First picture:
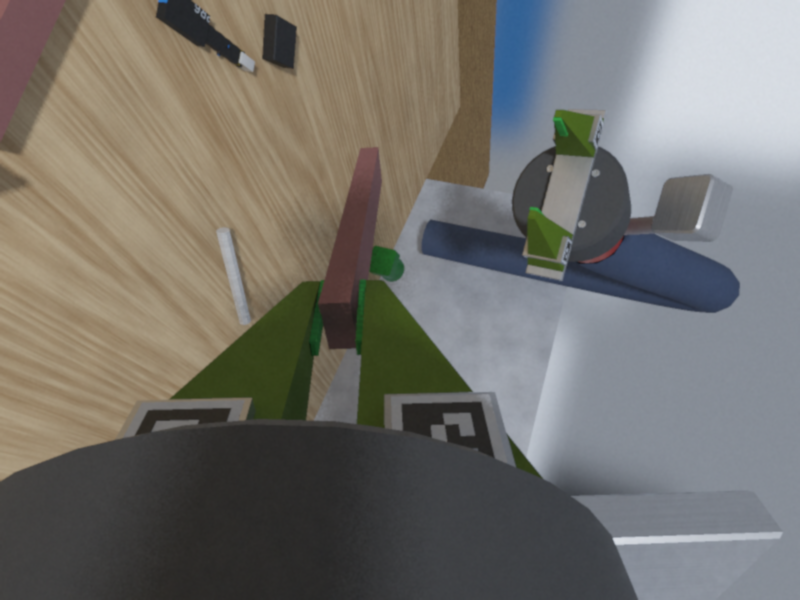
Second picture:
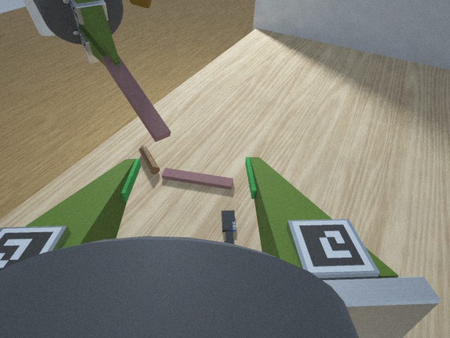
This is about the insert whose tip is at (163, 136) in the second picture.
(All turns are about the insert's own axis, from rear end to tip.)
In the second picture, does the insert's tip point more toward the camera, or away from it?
toward

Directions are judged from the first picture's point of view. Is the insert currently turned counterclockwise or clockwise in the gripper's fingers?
counterclockwise

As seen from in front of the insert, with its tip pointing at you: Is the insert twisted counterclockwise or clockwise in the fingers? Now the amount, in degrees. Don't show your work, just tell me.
clockwise, 4.5 deg

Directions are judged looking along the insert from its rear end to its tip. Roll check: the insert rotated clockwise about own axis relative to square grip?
no
